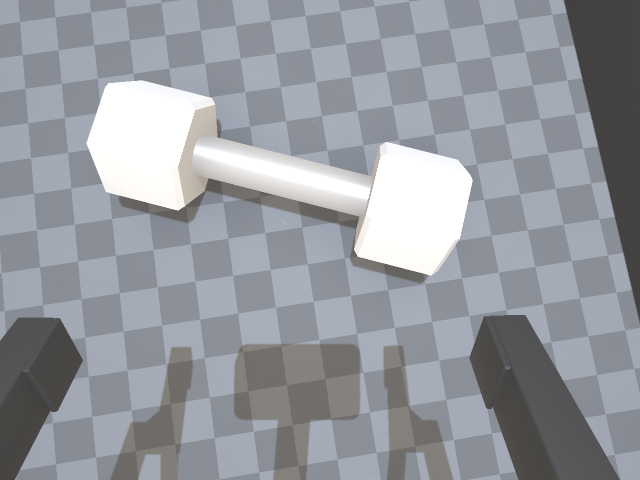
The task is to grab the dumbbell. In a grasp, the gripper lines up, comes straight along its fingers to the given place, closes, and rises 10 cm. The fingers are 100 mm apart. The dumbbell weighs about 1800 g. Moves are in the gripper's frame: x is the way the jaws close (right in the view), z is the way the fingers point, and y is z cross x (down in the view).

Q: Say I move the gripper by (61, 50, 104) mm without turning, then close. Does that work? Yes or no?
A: No
